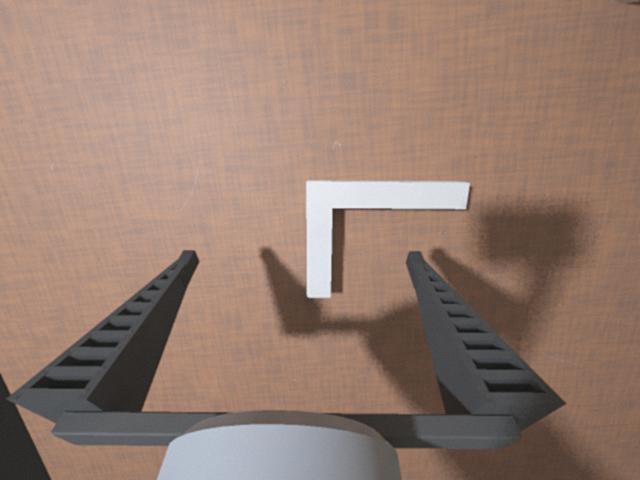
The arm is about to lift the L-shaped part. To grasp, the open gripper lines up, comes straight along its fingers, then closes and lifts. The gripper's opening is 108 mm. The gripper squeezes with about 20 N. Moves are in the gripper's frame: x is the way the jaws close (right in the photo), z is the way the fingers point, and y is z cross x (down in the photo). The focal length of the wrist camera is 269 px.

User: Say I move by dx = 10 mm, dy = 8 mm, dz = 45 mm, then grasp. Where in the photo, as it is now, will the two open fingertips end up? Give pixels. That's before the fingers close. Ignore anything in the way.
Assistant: (239, 218) and (402, 219)

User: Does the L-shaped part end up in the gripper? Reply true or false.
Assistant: true

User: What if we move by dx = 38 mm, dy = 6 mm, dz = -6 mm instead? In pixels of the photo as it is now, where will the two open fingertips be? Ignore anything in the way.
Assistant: (270, 272) and (480, 273)

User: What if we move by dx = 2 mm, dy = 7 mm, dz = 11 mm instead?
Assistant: (211, 251) and (402, 252)

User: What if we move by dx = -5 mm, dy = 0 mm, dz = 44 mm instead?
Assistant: (214, 207) and (382, 208)
